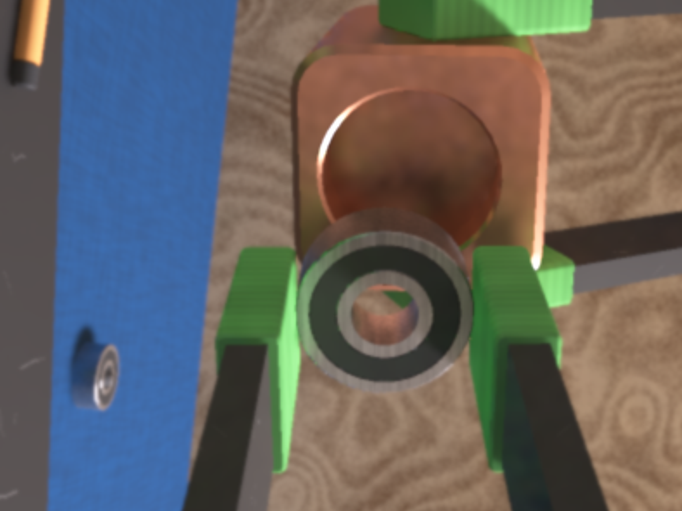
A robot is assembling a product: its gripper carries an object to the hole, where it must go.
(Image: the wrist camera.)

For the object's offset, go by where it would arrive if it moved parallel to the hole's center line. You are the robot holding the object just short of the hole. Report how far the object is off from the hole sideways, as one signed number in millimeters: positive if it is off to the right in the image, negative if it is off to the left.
-0.7 mm

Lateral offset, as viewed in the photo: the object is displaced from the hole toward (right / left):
Left

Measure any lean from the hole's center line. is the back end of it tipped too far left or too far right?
right

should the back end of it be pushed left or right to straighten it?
left

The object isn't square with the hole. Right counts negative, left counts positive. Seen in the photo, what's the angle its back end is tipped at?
-6°

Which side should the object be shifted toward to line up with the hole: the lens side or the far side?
the lens side

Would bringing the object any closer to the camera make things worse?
No
